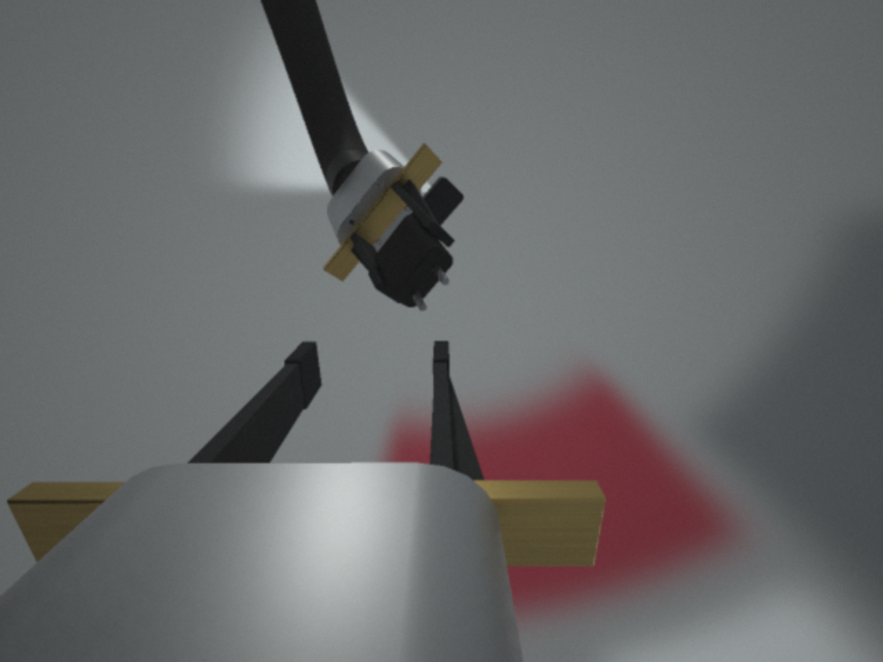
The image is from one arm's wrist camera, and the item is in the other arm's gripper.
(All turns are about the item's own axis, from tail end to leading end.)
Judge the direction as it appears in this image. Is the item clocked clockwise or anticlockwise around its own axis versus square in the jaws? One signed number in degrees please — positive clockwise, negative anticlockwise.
-3.6
